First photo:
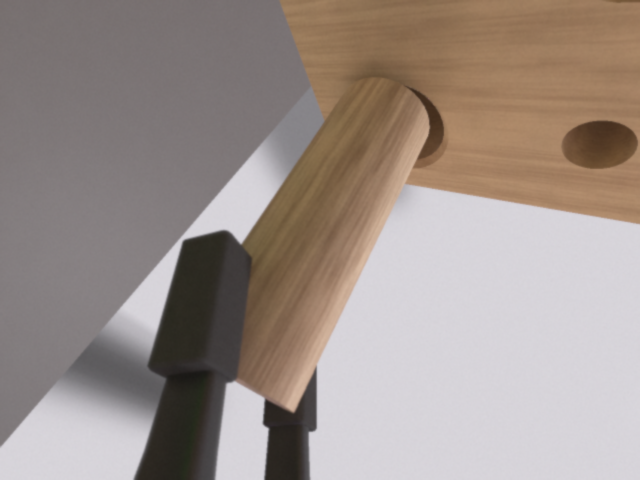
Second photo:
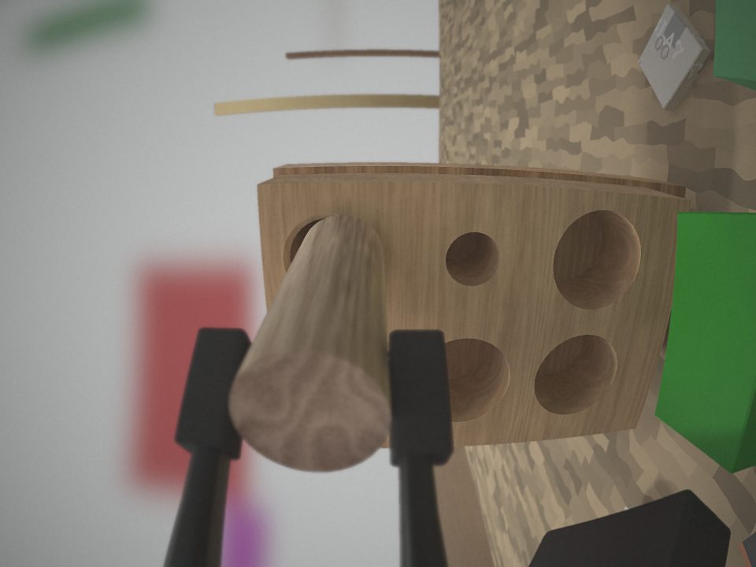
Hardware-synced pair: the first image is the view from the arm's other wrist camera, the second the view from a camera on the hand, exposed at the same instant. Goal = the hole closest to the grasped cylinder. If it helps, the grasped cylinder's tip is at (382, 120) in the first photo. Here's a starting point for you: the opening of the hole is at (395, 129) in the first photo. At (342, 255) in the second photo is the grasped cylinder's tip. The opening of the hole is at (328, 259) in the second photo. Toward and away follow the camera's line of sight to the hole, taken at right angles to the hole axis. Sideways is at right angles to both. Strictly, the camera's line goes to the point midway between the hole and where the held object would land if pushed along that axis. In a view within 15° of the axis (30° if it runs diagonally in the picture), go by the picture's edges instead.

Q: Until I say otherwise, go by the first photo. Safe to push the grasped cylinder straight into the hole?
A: No. Tilt the grasped cylinder's tail end 3° left and 3° away from the camera, pivoting on its tip. Shift the grasped cylinder 4.8 mm right and 2.6 mm away from the camera. Then slide it straight in.
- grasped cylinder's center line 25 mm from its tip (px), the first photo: (347, 181)
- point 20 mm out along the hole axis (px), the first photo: (365, 175)
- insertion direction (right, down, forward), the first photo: [0.51, -0.77, 0.37]
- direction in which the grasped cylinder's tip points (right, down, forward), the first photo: [0.45, -0.79, 0.42]
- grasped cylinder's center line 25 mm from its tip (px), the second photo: (335, 285)
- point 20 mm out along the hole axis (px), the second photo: (321, 277)
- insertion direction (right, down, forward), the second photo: [0.00, -0.33, 0.94]
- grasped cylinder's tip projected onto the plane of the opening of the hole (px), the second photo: (342, 252)
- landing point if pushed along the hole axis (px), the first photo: (386, 115)

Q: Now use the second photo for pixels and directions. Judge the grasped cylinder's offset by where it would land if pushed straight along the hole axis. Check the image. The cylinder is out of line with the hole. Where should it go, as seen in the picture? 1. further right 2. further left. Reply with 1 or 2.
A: 2
